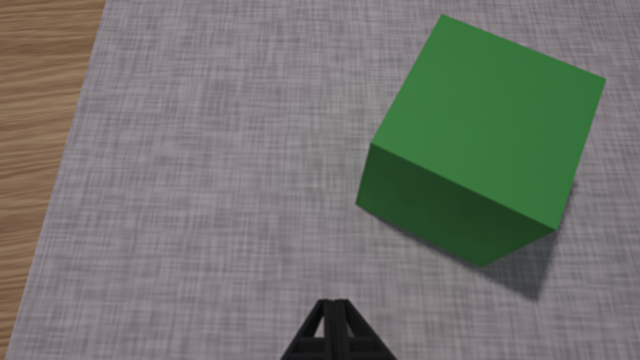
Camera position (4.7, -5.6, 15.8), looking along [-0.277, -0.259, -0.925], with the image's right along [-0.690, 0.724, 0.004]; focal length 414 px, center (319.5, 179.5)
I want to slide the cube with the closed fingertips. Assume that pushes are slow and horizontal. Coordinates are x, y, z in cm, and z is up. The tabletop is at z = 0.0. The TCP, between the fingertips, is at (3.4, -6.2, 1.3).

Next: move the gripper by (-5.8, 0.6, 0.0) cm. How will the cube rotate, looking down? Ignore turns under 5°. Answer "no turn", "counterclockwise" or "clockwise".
counterclockwise

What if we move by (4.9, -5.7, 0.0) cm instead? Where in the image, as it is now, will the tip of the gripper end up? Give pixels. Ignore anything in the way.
(113, 295)
